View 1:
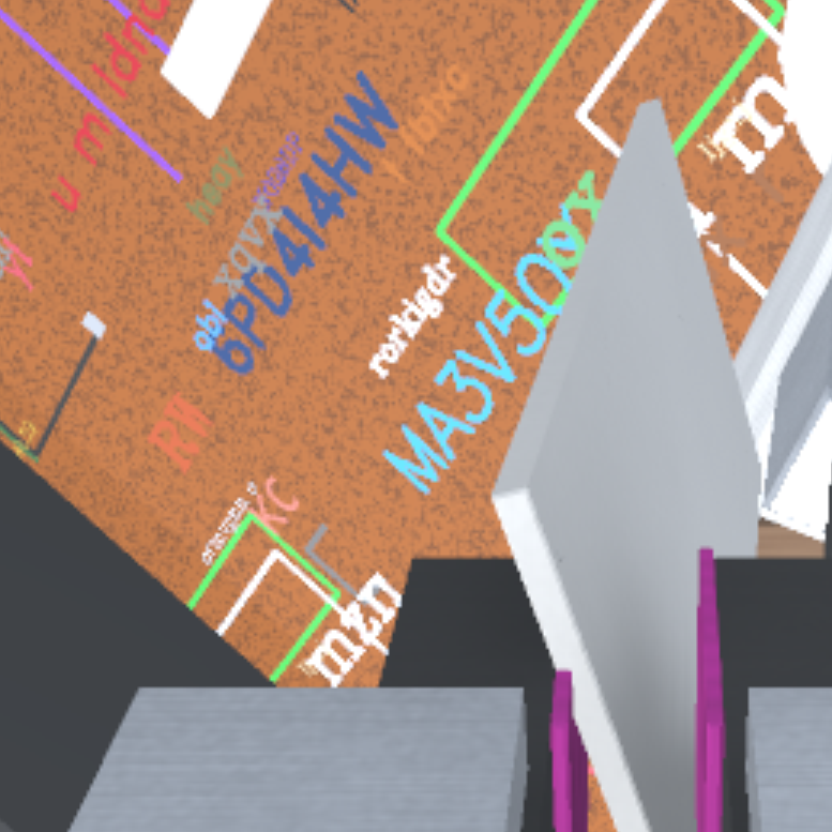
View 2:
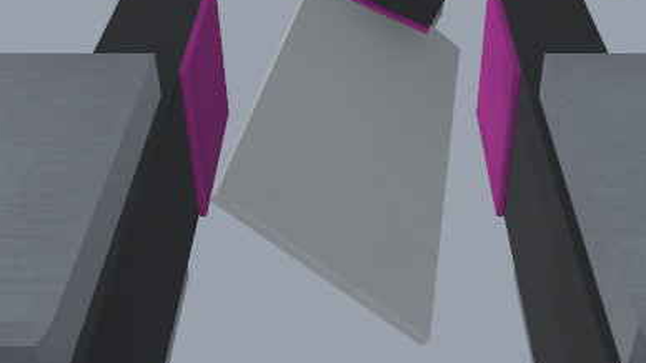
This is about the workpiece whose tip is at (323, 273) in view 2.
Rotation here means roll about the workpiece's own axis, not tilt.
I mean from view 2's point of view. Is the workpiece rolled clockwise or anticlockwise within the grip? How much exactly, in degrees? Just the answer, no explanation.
16° clockwise

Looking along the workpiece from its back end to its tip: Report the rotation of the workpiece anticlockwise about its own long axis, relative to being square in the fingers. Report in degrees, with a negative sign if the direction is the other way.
16
